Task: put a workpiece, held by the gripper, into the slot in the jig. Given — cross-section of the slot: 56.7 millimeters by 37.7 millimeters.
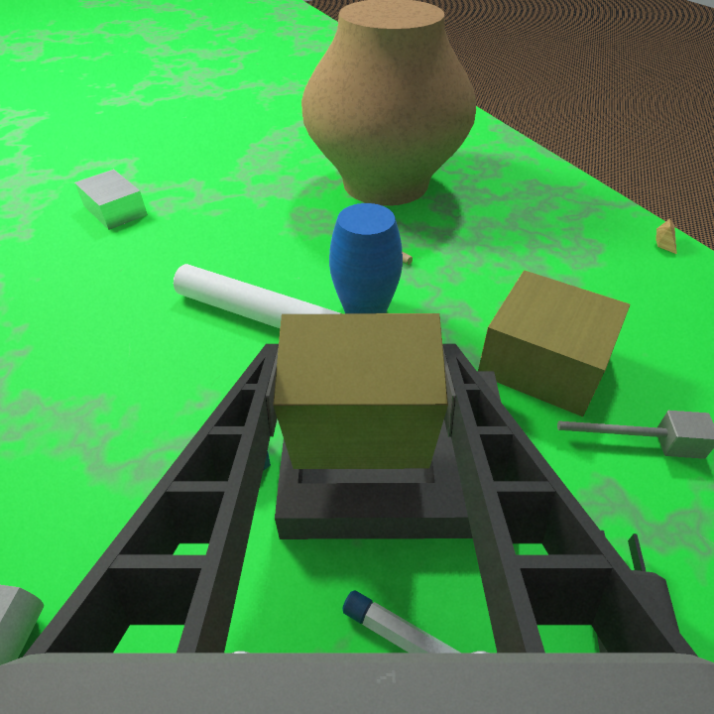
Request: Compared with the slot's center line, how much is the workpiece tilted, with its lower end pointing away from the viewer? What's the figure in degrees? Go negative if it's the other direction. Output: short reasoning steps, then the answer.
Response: If it were straight, the workpiece would be seen about 37° from end-on
It's seen about 24° from end-on
Its rear end leans 37 - 24 = 13° toward the viewer, so its lower end points away from the viewer
=> 13

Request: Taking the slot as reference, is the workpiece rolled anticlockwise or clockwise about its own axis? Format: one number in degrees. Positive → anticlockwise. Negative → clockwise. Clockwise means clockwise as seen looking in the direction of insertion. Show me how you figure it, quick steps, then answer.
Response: Across its lower end, its midline runs from (296, 428) to (426, 428)
Matched to the slot, that would run from (295, 429) to (426, 428)
So it's rolled about 0°
=> 0

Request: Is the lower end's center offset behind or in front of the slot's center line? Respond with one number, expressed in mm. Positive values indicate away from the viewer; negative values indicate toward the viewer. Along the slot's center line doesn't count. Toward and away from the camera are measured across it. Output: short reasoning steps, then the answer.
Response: Lower end at (361, 428), slot at (365, 445)
Gap along the axis ≈ 17.2 mm
Pushed straight in, it lands at (361, 452)
Its miss has a component of 7.5 px toward the viewer
Scale that way ≈ 1.92 px/mm
Offset = 7.5 / 1.92 = 3.9 mm
=> -3.9

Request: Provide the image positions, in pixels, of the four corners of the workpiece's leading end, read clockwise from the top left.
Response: (298, 391), (424, 391), (429, 468), (293, 469)

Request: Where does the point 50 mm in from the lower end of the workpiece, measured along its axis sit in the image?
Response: (360, 367)

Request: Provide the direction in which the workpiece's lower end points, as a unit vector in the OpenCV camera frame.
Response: [0.00, 0.52, 0.85]

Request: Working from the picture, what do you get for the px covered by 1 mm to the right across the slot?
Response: 2.3

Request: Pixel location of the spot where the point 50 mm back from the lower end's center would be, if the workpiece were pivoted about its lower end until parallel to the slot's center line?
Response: (361, 341)

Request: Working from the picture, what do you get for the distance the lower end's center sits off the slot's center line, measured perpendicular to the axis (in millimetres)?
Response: 4.4 mm
